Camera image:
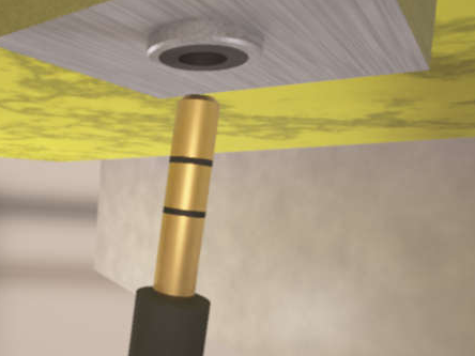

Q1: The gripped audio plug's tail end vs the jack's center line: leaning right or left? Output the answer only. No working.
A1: Left
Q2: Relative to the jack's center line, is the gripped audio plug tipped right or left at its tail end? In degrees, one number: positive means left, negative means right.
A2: 3
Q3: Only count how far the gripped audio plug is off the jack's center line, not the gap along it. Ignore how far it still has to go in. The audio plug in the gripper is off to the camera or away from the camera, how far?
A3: Away from the camera, 1.3 mm.
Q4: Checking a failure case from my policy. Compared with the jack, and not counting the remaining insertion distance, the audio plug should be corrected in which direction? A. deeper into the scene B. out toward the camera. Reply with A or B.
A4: B
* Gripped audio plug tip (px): [199, 97]
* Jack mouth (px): [202, 58]
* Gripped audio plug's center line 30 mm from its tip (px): [172, 296]
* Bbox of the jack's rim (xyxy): [178, 51, 227, 65]
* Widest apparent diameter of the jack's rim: 49 px
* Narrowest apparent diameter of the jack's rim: 14 px
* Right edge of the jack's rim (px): [227, 59]
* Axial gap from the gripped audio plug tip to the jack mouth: 5.2 mm
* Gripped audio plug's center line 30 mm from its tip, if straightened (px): [184, 297]
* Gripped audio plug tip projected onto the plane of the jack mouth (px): [202, 61]
